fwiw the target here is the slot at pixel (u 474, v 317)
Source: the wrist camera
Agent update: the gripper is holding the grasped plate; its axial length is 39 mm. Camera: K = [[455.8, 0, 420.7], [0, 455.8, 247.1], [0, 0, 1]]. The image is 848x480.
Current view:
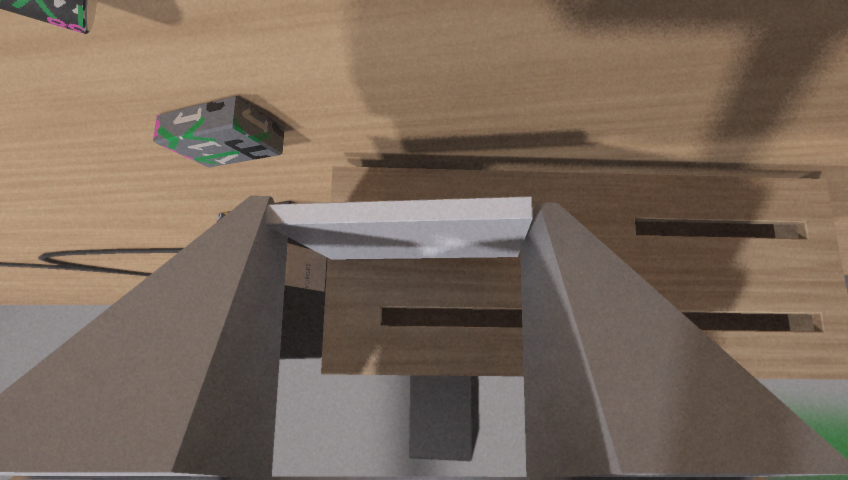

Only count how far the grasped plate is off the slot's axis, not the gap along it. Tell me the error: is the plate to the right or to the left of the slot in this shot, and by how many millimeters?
To the left, 14 millimeters
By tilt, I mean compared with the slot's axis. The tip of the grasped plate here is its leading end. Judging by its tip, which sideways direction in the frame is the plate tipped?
Right
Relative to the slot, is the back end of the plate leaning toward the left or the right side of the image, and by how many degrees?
Toward the left side, 10 degrees
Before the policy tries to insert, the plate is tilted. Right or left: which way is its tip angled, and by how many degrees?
Right, 10 degrees
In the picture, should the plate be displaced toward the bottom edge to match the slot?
Yes
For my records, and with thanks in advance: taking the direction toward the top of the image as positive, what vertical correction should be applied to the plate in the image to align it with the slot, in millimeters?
-17 mm
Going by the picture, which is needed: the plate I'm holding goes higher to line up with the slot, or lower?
lower
